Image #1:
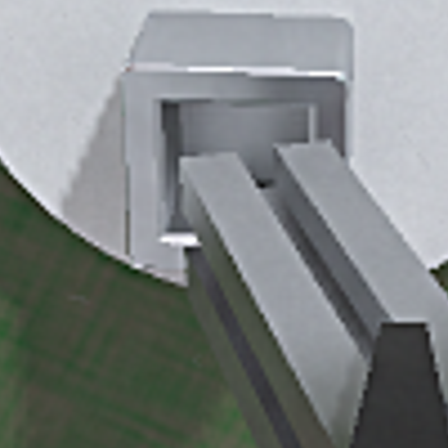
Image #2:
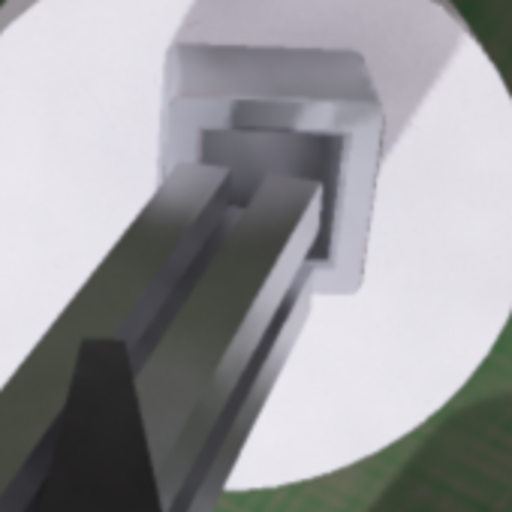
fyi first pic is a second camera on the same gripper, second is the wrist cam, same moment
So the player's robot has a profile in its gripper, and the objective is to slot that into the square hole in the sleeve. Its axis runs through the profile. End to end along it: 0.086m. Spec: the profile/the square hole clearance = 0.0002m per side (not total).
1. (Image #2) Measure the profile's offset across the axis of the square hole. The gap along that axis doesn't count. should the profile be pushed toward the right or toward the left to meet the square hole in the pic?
toward the right
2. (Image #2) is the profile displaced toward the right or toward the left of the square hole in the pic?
toward the left
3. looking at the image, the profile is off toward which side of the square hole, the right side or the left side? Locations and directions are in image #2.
the left side
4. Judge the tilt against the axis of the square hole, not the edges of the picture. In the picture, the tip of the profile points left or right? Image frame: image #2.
right
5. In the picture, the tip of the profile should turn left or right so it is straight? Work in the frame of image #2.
left
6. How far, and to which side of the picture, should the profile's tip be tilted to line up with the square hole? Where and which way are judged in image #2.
18° to the left
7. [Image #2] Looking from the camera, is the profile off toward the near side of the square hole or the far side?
Near side
